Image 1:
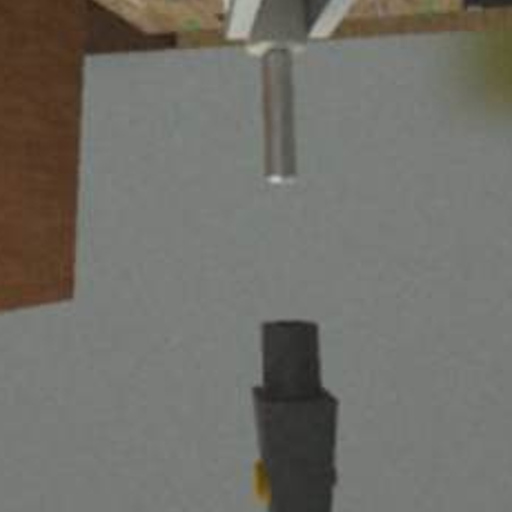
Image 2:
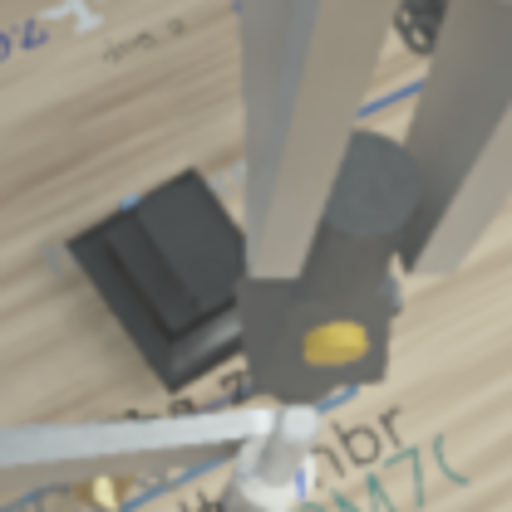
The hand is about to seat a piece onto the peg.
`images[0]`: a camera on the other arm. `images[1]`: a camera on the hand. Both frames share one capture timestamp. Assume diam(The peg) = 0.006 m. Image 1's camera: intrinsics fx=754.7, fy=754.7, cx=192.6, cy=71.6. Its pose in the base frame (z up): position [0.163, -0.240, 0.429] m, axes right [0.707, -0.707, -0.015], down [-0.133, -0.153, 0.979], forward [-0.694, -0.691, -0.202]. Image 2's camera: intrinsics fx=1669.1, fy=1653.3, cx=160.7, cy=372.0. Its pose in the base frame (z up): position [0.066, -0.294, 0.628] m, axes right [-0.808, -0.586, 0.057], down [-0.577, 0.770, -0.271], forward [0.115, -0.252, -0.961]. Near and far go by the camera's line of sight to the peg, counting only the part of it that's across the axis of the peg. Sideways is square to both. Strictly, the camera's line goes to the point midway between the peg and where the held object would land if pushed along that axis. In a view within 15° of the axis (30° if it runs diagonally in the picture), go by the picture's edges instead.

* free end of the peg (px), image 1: (281, 182)
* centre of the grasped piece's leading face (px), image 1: (289, 323)
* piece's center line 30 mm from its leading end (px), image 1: (297, 508)
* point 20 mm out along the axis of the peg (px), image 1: (285, 291)
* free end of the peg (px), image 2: (300, 421)
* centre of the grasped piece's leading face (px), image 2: (298, 365)
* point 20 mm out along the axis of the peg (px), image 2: (323, 376)
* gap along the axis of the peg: 2.5 cm
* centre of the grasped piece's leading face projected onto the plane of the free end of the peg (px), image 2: (272, 424)
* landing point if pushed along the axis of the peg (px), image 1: (284, 181)

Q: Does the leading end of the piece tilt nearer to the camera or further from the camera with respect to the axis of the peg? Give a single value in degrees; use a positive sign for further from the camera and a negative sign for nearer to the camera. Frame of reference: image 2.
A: 1

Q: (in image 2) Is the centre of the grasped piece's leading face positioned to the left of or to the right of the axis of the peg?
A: left

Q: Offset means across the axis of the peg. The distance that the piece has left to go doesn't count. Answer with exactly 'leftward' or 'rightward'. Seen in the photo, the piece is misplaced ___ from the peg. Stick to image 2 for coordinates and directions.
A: leftward

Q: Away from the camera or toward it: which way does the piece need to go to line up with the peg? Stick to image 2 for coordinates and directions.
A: away

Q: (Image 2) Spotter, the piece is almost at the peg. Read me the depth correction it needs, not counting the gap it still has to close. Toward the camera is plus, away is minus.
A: -2 mm

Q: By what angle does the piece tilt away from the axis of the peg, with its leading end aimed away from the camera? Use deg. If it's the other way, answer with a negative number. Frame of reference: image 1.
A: 2
